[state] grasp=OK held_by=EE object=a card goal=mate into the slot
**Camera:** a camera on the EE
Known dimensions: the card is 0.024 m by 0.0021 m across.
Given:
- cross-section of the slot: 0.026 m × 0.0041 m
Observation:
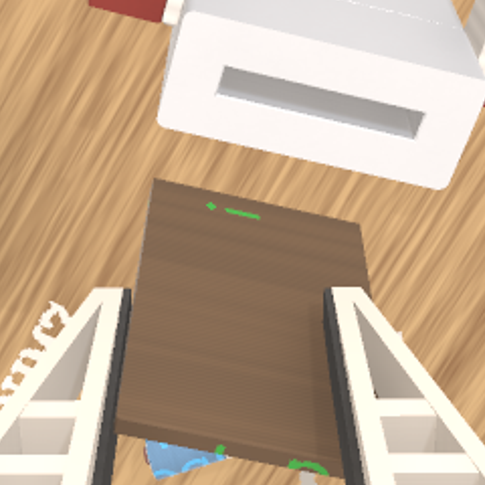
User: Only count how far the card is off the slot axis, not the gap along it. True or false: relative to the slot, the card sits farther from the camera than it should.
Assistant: True

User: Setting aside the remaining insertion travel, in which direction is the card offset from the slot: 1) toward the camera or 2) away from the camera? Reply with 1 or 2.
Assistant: 2

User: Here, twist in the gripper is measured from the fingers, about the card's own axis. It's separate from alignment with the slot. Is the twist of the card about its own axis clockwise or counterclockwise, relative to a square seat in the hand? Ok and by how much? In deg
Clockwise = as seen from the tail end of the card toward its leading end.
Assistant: Clockwise, 15 degrees

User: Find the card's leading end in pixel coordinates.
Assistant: (255, 207)

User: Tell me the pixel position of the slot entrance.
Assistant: (321, 104)

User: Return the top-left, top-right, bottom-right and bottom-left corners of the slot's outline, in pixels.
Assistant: (224, 66), (425, 113), (414, 140), (216, 94)

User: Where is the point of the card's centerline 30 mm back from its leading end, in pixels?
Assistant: (256, 433)

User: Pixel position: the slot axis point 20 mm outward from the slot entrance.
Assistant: (333, 204)

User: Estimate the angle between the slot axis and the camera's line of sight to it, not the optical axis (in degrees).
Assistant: 32 degrees

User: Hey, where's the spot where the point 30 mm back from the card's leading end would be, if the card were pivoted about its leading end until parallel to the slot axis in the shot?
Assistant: (256, 433)

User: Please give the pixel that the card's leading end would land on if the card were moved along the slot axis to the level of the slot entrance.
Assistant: (255, 132)
